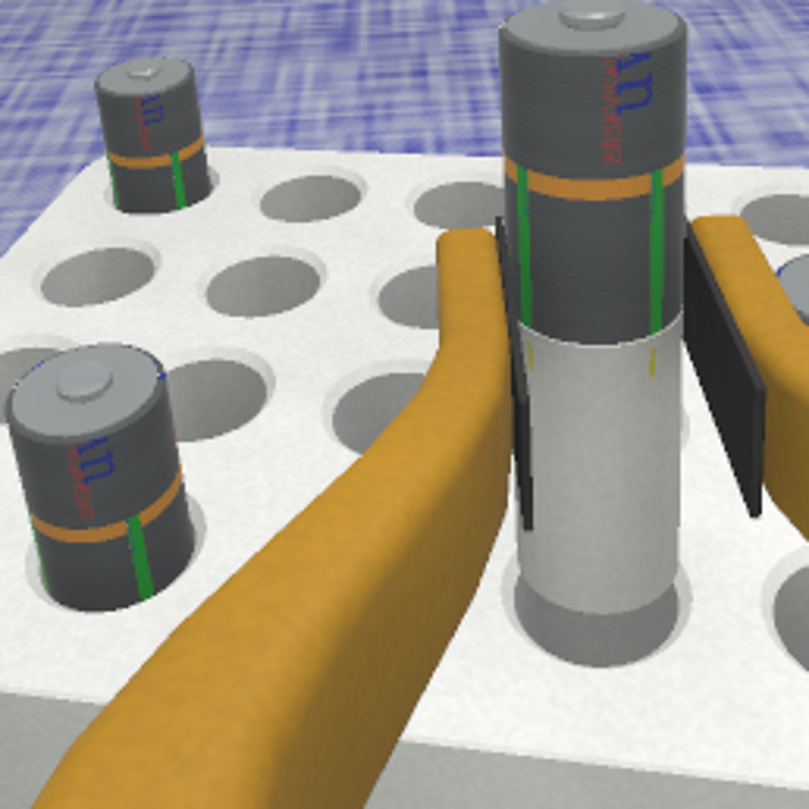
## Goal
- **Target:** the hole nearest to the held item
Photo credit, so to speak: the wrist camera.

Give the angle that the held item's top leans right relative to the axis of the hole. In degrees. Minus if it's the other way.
0
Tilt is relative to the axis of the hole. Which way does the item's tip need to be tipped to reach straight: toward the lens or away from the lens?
Away from the lens, by 4°.
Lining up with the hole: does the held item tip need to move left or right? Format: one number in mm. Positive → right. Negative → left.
-0.2
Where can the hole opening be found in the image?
(595, 588)
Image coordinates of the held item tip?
(597, 557)
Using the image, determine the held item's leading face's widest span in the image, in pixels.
161
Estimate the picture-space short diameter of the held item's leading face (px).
112
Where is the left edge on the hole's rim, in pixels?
(513, 584)
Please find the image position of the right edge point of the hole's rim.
(679, 593)
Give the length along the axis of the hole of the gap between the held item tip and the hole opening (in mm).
3.7
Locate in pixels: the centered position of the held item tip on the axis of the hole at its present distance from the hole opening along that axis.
(595, 557)
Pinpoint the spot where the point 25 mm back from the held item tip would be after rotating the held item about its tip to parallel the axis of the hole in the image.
(597, 323)
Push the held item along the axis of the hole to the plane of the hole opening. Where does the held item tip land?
(597, 589)
